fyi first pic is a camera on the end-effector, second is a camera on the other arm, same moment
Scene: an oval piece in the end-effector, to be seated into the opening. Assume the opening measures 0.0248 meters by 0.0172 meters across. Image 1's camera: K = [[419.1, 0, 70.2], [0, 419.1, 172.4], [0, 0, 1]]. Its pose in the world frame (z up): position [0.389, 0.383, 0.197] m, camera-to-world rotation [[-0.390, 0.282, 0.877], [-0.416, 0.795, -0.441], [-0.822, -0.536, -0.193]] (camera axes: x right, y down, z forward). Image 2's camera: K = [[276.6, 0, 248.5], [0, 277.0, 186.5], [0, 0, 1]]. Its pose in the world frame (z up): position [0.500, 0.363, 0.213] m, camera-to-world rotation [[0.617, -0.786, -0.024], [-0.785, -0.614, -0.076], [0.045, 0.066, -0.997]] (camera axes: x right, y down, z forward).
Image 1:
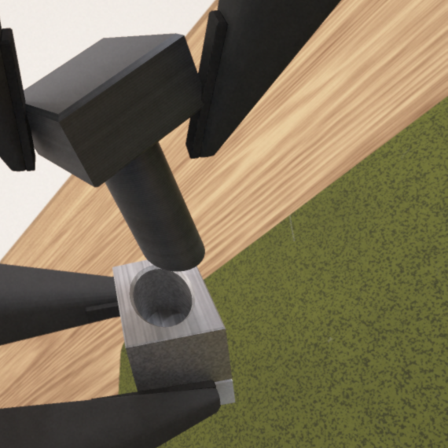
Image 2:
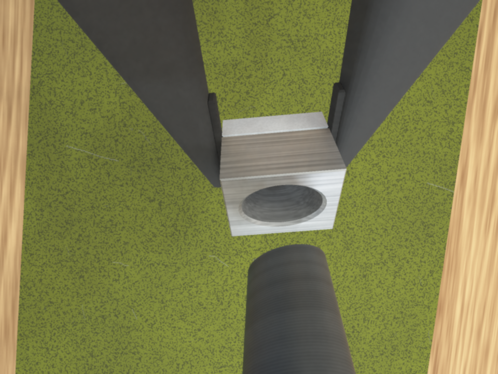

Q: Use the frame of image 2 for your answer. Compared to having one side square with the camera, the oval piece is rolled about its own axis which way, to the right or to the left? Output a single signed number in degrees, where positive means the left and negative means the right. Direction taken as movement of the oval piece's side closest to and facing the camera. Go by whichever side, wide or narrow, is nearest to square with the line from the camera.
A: +23
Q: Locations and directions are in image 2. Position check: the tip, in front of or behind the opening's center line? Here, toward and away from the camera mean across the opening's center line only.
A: Behind
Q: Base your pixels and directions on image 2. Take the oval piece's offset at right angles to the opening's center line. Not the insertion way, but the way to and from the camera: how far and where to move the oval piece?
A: 5.1 mm closer to the camera
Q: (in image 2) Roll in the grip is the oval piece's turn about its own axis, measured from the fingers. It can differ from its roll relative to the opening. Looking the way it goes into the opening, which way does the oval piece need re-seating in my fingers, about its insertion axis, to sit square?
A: Clockwise
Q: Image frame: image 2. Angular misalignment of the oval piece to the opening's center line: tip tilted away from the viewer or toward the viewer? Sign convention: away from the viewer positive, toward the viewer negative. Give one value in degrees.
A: +13
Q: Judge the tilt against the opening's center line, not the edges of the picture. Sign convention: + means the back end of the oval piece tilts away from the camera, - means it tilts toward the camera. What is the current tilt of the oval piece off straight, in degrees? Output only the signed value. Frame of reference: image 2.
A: -13
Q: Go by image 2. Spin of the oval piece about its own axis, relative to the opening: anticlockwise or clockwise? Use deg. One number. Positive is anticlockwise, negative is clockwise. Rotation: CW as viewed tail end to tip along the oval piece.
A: +26
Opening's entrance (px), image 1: [161, 293]
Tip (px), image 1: [171, 247]
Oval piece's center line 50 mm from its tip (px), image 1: [96, 94]
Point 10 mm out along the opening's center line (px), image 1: [155, 267]
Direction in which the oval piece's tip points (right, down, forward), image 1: [0.45, 0.78, 0.44]
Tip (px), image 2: [285, 266]
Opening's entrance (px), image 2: [282, 207]
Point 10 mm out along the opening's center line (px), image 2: [286, 234]
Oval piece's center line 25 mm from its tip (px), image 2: [294, 365]
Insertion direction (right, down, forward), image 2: [-0.04, -0.71, 0.71]
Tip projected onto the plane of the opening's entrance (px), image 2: [278, 218]
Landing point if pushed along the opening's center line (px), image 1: [179, 291]
